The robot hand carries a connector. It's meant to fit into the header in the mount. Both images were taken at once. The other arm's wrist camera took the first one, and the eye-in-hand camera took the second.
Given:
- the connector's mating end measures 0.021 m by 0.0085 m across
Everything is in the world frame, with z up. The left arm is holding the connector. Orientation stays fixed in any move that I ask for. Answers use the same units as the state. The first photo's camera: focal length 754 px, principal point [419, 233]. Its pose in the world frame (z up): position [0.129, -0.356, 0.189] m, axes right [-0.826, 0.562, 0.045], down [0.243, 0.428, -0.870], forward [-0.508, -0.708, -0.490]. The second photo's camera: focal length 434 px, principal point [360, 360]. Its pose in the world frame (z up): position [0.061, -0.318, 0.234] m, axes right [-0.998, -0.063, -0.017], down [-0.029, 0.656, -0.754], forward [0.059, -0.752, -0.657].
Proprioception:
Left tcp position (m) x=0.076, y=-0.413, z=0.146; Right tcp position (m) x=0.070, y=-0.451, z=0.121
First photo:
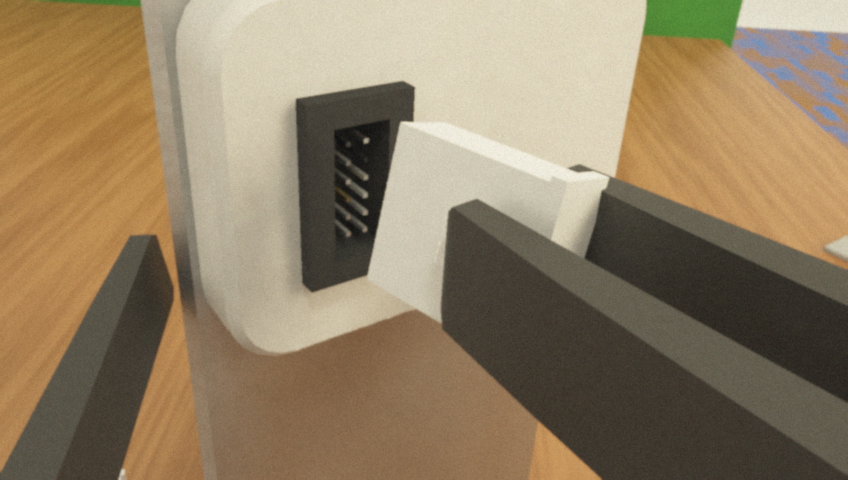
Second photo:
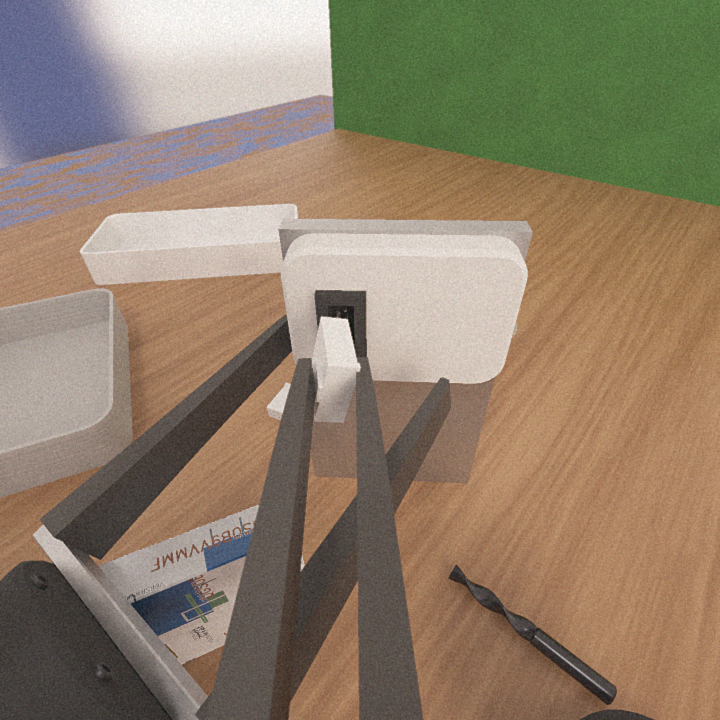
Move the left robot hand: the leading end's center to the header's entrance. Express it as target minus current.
x=-0.003, y=-0.015, z=-0.006
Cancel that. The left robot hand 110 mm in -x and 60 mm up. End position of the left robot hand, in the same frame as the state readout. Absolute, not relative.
x=-0.034, y=-0.413, z=0.206
